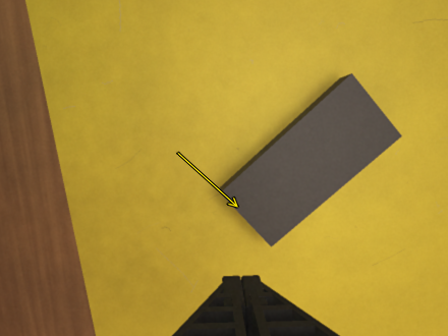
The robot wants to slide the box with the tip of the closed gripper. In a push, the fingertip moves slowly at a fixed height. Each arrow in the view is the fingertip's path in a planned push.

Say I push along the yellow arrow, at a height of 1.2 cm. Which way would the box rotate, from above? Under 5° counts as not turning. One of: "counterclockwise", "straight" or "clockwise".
counterclockwise
